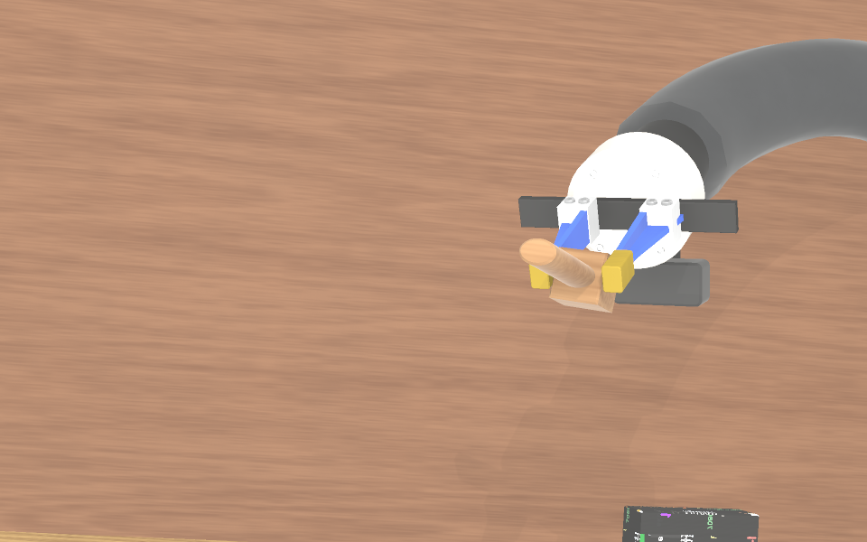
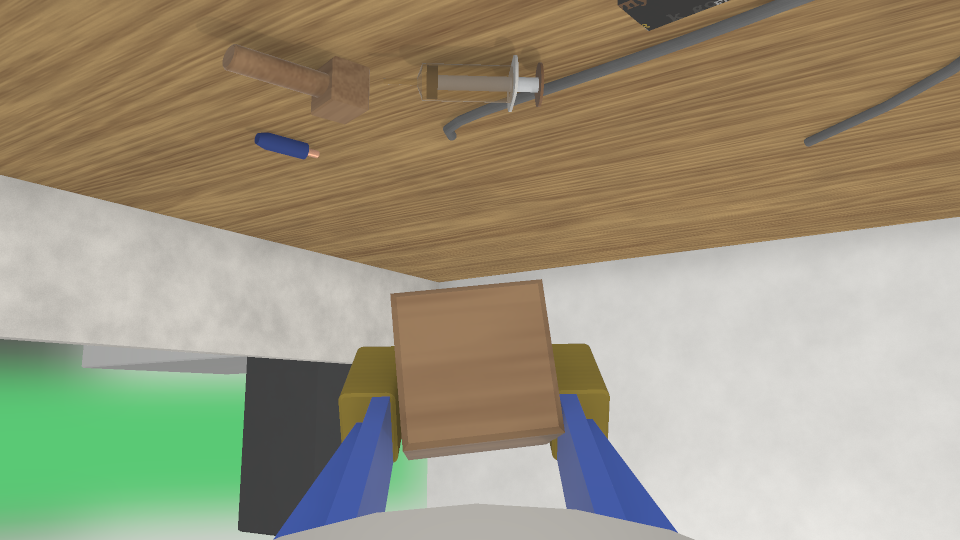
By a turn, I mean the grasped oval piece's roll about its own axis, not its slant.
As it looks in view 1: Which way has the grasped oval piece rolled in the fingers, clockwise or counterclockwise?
clockwise
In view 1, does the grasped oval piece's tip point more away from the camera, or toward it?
toward
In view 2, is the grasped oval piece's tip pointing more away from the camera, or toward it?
away
